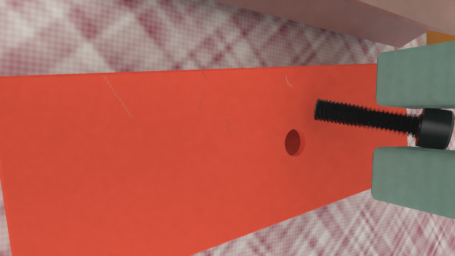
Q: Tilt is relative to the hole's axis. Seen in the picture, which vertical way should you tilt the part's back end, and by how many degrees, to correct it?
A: Up, 8.1°

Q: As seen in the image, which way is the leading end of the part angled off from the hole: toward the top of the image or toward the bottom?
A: top

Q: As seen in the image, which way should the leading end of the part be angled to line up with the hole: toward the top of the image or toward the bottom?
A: bottom

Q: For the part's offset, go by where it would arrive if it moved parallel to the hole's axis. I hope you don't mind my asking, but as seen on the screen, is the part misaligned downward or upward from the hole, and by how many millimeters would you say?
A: Upward, 8 mm

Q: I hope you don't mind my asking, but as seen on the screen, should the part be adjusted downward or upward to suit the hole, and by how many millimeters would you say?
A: Downward, 8 mm

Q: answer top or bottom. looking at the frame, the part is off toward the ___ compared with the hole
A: top

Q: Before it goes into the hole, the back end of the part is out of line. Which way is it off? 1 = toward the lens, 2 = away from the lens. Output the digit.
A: 2

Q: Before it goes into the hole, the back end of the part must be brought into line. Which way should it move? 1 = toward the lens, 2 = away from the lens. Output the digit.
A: 1

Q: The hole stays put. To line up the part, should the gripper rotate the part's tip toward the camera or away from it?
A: Rotate the tip 31.3° away from the camera.

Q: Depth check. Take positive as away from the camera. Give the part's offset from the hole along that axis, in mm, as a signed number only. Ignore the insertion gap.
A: +3

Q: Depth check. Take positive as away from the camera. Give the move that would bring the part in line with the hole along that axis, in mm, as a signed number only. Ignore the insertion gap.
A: -3

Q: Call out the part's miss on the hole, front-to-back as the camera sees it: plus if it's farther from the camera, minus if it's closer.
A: +3 mm
